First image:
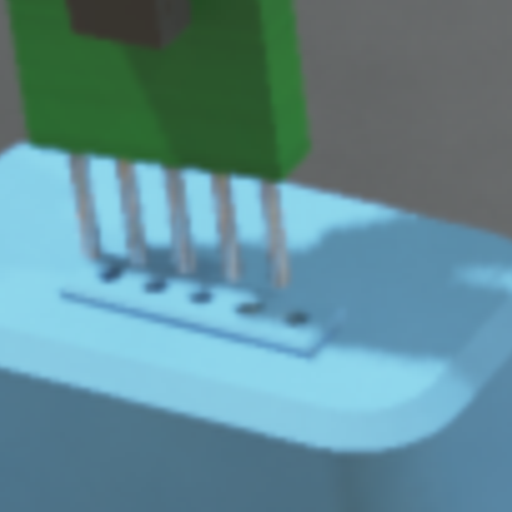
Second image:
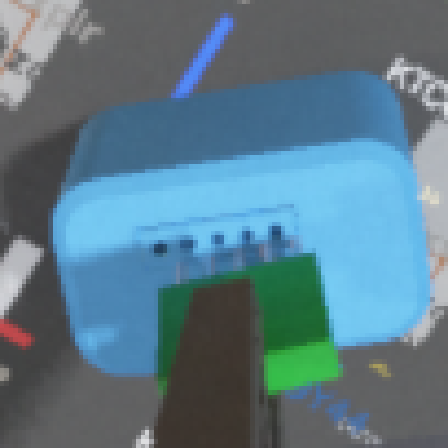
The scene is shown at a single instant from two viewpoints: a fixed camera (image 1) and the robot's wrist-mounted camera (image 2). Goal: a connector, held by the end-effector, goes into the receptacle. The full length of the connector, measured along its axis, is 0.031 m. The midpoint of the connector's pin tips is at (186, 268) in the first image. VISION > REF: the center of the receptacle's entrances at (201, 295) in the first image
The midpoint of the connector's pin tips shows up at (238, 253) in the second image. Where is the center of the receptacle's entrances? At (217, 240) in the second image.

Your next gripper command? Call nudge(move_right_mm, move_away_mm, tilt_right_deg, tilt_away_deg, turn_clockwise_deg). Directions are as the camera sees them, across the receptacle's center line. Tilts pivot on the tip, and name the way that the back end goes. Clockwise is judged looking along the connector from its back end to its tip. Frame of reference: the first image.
nudge(0.8, -2.8, 1, -3, 4)
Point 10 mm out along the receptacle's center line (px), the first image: (187, 169)
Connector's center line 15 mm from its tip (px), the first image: (159, 72)
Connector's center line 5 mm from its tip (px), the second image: (239, 271)
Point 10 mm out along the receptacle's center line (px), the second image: (215, 273)
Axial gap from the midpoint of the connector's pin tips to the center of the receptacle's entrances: 0.5 mm
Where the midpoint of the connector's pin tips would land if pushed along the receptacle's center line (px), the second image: (238, 251)
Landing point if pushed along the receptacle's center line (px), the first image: (186, 274)
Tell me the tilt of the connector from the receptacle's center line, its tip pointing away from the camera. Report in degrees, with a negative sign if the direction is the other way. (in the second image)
-2
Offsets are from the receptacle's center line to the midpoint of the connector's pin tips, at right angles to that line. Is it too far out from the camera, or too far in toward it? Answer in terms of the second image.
Too far out from the camera, 1.3 mm.
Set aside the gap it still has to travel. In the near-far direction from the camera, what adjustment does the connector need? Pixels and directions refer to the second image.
Move it nearer the camera.
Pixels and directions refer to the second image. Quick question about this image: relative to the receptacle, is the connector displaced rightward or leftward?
It's displaced rightward.
